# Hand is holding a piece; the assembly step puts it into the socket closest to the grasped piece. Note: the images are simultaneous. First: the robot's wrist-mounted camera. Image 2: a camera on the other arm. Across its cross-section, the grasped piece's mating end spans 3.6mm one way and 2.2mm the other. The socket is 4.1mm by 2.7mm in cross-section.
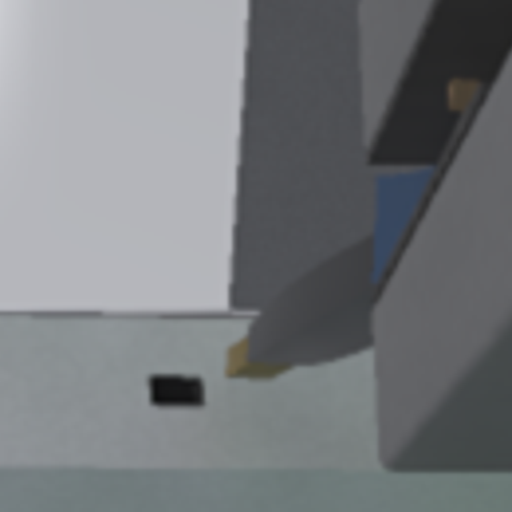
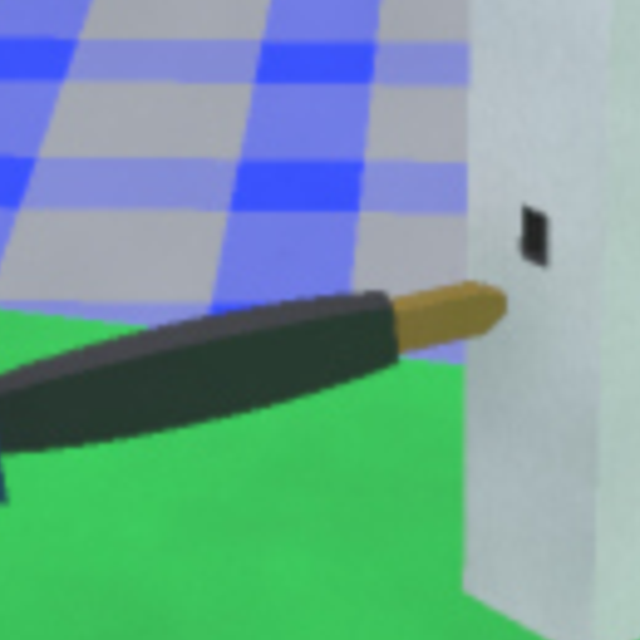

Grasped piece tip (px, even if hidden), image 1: x=239, y=369
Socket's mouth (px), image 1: x=176, y=390
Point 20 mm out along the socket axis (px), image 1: x=229, y=215
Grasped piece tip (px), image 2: x=505, y=301
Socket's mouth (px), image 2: x=535, y=236
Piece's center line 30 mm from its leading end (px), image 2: x=104, y=392
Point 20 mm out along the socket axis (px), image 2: x=327, y=318
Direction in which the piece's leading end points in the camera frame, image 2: [0.95, -0.21, 0.22]
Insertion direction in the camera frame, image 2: [0.74, -0.28, 0.62]
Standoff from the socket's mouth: 2.9 mm
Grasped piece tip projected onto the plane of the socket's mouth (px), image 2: x=533, y=290
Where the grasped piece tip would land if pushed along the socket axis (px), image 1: x=231, y=392
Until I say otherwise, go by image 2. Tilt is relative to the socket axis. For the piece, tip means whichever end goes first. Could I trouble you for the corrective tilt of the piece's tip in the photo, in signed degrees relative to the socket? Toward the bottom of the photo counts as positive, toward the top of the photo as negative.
-9°
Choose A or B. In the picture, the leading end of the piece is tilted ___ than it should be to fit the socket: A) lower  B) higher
A
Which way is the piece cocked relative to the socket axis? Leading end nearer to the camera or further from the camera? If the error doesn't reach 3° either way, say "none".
Nearer
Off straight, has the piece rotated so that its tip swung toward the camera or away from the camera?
Toward the camera
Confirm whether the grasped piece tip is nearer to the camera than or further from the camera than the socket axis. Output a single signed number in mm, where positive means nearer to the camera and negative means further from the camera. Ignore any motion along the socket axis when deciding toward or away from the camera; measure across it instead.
-2.5
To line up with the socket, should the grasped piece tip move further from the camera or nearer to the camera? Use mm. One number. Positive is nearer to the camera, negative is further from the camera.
2.5
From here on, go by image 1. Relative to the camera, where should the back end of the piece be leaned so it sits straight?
Away from the camera
